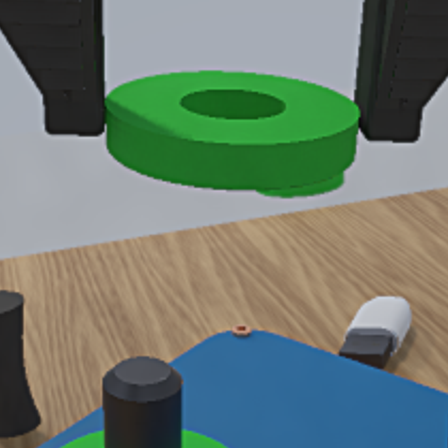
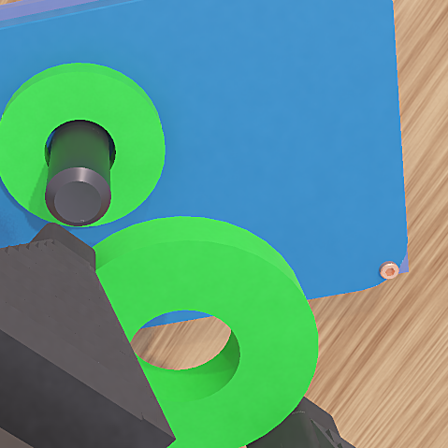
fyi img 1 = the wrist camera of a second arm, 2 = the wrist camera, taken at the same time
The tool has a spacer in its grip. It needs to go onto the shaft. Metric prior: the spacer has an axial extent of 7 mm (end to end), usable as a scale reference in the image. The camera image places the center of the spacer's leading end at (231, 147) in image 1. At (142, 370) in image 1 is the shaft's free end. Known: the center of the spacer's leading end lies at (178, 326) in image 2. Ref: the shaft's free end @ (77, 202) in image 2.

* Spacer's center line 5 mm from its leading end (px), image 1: (232, 115)
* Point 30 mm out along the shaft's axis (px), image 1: (141, 197)
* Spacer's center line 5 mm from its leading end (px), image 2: (182, 348)
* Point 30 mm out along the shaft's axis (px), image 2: (73, 292)
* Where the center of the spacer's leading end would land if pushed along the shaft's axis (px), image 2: (159, 213)
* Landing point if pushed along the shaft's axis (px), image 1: (224, 345)
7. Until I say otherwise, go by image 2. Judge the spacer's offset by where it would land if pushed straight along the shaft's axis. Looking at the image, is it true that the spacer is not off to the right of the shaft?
No
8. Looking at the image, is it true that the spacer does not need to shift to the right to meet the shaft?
Yes
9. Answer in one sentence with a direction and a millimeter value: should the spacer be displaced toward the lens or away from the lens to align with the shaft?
It should be displaced 3.6 mm toward the lens.
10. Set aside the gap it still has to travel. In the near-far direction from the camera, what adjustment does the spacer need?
Move it nearer the camera.
